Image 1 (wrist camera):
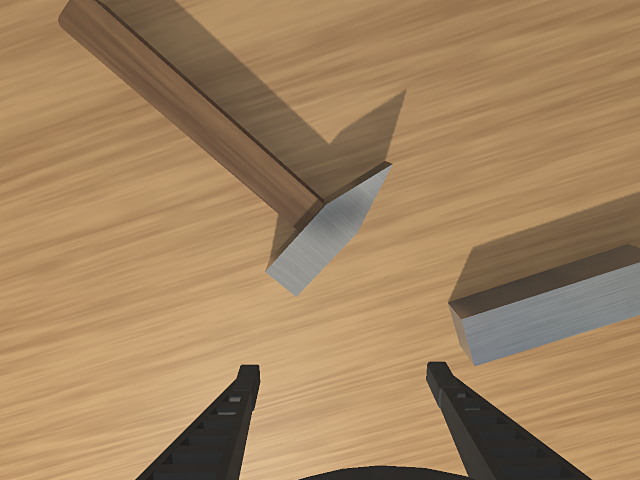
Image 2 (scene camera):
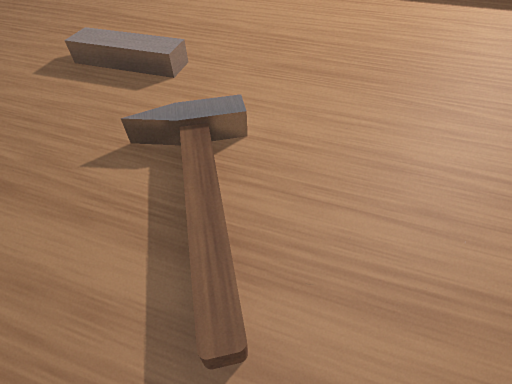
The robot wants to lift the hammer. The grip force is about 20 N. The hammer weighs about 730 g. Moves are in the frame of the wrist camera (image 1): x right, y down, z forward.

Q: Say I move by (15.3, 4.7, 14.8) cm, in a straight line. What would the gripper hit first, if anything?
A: Nothing

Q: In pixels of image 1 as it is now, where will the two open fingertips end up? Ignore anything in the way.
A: (491, 367) and (572, 365)

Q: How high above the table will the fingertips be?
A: 3.9 cm

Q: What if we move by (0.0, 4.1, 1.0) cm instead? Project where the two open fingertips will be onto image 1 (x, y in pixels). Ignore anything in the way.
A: (264, 465) and (419, 462)

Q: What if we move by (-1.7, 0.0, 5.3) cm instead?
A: (242, 337) and (364, 336)

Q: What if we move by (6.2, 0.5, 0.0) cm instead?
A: (424, 385) and (589, 383)

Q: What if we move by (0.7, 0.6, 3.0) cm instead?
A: (285, 363) and (423, 361)
